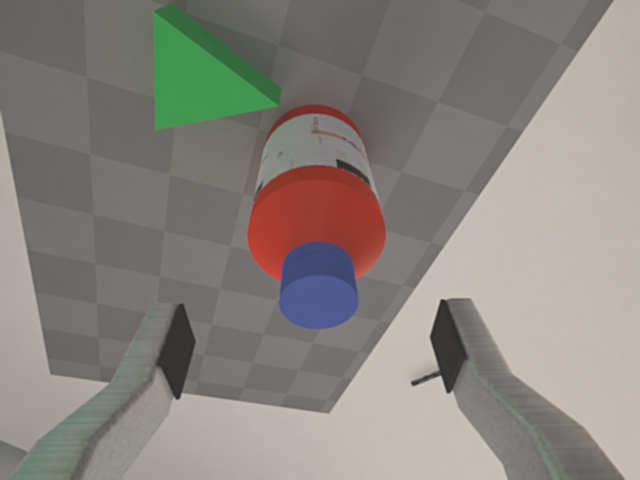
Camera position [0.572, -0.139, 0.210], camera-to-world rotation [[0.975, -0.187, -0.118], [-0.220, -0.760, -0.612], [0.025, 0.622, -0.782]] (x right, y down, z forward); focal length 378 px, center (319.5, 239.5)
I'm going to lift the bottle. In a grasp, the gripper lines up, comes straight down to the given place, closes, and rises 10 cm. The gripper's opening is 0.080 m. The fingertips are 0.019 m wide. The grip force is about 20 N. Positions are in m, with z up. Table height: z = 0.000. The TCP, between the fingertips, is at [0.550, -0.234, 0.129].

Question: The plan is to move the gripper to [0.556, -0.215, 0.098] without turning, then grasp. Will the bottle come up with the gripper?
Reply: No.

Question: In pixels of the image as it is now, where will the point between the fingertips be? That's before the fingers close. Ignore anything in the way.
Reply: [316, 216]

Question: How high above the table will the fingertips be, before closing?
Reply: 0.098 m

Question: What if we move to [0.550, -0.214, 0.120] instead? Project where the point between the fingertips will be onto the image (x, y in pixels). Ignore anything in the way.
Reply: [297, 256]

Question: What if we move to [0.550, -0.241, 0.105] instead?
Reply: [316, 281]

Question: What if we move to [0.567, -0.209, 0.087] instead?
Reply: [339, 179]

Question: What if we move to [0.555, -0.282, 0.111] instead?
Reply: [348, 353]

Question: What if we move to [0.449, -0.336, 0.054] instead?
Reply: [202, 352]

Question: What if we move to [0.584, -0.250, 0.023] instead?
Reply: [375, 179]

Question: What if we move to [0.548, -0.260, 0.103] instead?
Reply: [322, 311]
